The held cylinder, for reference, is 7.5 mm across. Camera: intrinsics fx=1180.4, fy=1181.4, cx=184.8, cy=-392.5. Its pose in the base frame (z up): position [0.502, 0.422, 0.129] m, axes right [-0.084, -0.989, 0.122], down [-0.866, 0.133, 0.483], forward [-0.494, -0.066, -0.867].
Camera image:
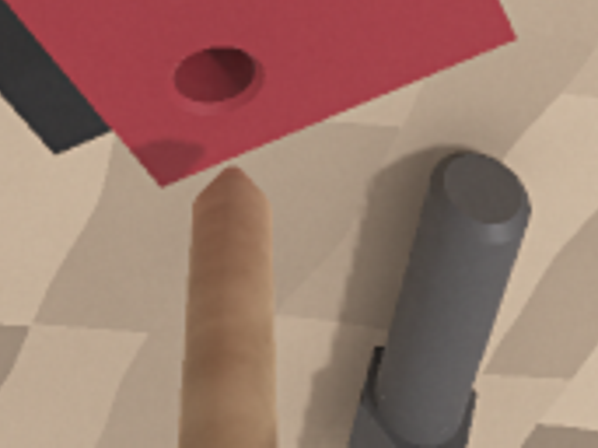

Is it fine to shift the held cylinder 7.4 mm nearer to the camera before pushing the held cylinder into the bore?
Not yet. Swing the held cylinder's back end 8 deg to the right and 15 deg further from the camera, pivoting on its tip. Then make that move, and slide it straight in.

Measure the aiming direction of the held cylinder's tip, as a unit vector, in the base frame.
[-0.25, -0.15, -0.96]

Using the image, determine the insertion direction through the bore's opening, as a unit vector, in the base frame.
[0.00, 0.00, -1.00]

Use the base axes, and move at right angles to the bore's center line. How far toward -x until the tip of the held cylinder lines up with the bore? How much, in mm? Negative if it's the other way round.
-7.4

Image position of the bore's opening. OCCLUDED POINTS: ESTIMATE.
[215, 81]

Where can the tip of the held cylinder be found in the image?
[232, 178]

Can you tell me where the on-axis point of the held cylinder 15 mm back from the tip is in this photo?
[230, 306]

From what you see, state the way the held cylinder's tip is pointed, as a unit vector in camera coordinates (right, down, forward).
[0.05, -0.26, 0.96]

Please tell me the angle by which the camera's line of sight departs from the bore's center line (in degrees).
52

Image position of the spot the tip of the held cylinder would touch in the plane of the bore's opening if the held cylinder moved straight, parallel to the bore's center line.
[224, 129]
